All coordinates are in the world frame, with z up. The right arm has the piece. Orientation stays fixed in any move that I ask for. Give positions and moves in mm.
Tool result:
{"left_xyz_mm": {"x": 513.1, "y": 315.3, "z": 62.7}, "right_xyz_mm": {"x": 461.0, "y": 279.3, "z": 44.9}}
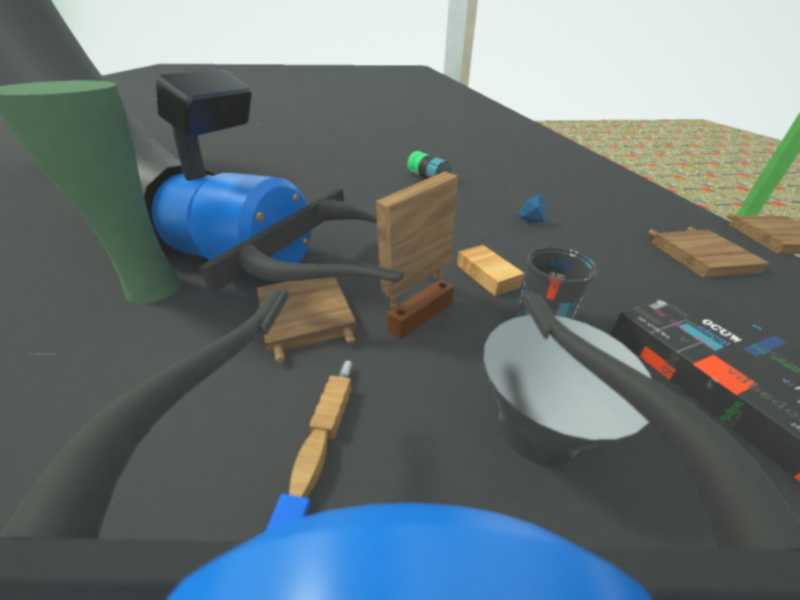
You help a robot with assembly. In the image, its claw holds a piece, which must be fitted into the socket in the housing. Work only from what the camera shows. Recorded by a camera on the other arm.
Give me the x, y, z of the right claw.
{"x": 461.0, "y": 279.3, "z": 44.9}
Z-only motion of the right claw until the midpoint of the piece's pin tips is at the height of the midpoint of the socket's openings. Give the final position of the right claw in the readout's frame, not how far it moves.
{"x": 461.0, "y": 279.3, "z": 43.6}
